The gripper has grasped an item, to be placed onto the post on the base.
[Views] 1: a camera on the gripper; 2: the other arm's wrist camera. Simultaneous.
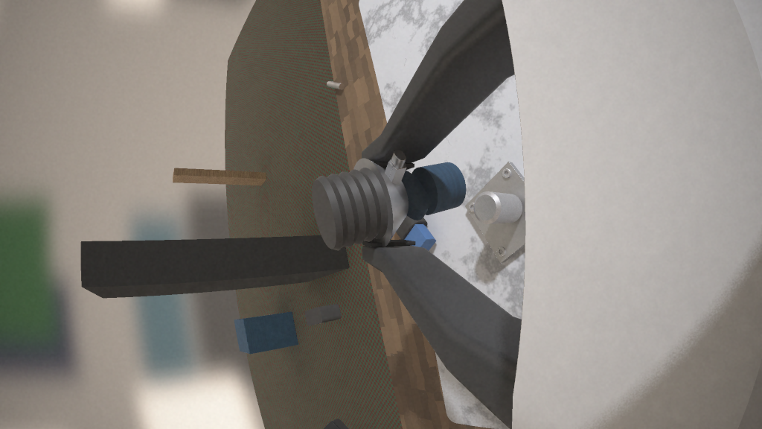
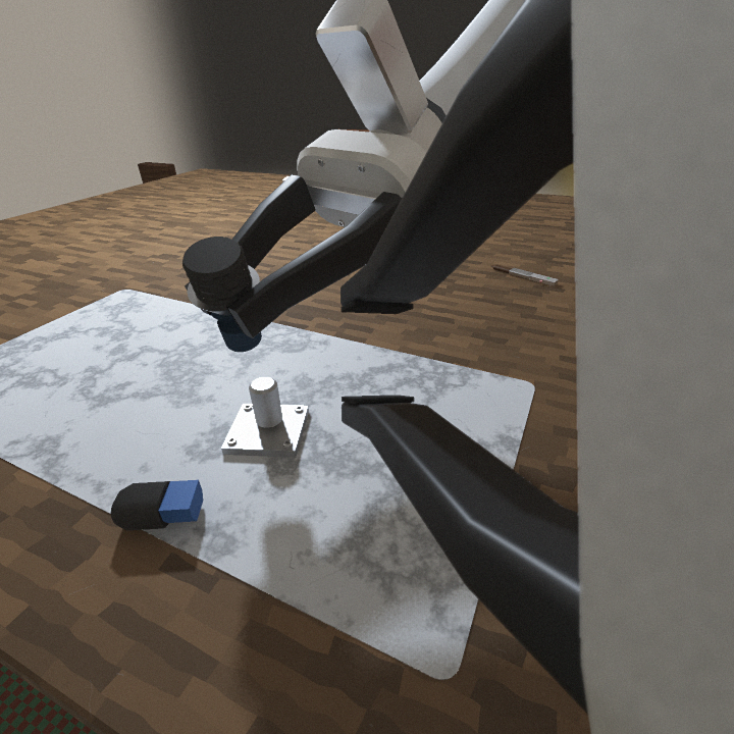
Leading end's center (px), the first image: (451, 184)
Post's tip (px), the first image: (485, 207)
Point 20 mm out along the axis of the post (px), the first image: (464, 207)
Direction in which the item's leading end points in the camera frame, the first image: [0.88, -0.22, 0.42]
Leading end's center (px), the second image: (243, 338)
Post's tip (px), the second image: (262, 383)
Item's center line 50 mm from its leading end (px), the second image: (220, 276)
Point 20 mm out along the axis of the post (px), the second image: (257, 357)
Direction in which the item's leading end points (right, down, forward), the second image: [0.02, 0.60, 0.80]
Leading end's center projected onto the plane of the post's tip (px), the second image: (251, 377)
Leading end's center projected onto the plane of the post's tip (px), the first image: (483, 188)
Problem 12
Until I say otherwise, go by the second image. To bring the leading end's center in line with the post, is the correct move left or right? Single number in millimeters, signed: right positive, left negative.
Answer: 6.1
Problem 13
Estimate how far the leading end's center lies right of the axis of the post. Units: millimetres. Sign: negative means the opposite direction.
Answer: -6.1
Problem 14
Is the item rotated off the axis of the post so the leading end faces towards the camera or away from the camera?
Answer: Away
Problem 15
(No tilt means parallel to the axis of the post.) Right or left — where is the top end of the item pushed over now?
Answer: It is pushed over to the left.
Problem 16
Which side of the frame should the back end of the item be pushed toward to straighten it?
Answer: Right
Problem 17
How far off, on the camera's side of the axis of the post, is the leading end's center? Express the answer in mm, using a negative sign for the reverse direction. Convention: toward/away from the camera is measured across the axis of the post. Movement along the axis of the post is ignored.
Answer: -8.8
